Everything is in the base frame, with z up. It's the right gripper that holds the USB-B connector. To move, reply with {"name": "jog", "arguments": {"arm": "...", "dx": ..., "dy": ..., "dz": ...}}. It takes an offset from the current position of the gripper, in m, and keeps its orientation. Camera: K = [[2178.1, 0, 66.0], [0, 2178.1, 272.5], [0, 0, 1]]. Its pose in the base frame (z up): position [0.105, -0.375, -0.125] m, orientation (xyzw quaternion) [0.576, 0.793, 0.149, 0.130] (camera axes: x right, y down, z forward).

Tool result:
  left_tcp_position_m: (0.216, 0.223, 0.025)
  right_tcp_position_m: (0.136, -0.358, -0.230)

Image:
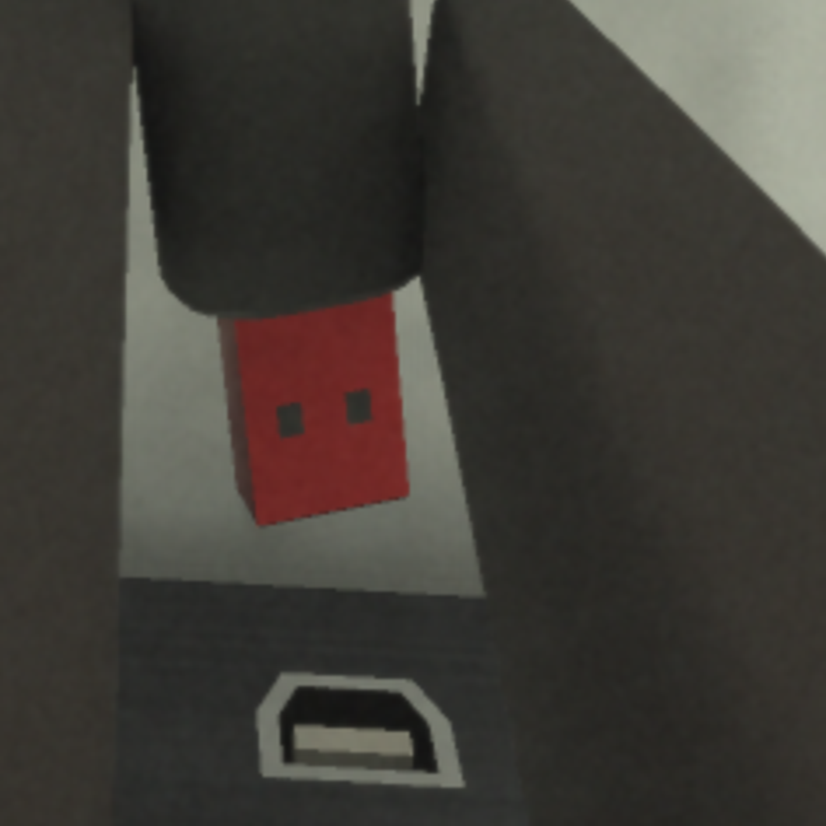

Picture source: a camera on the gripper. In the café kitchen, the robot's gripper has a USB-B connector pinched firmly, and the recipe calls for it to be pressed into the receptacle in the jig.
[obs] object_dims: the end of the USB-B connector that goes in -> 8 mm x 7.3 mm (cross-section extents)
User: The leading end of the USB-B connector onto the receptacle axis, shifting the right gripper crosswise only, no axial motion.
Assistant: {"name": "jog", "arguments": {"arm": "right", "dx": -0.001, "dy": 0.003, "dz": 0.000}}
